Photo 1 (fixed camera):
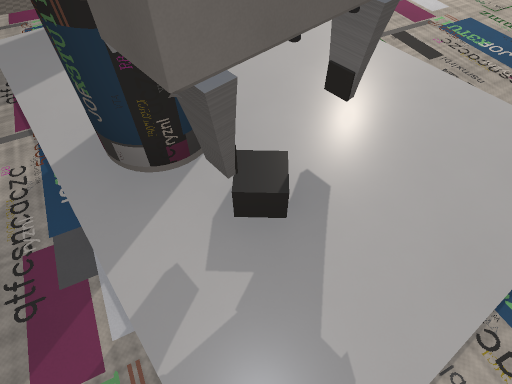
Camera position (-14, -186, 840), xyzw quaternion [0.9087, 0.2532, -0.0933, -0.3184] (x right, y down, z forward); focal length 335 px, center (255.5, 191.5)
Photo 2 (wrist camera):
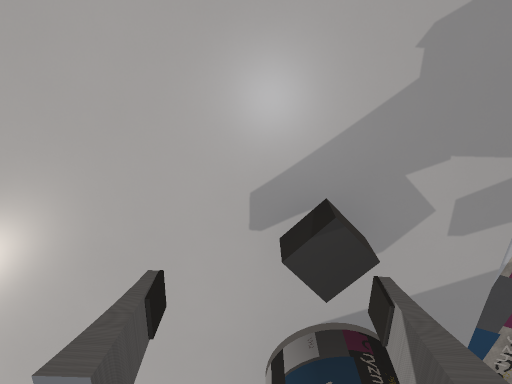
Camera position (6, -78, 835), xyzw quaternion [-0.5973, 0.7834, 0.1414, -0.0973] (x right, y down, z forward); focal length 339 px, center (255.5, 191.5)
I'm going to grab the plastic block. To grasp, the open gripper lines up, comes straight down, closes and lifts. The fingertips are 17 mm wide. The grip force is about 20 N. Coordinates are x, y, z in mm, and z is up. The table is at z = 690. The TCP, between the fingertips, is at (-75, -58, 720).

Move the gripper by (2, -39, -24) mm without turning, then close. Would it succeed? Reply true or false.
true

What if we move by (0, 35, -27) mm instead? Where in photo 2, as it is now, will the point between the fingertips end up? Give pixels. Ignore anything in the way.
(197, 272)

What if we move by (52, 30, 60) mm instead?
(54, 295)
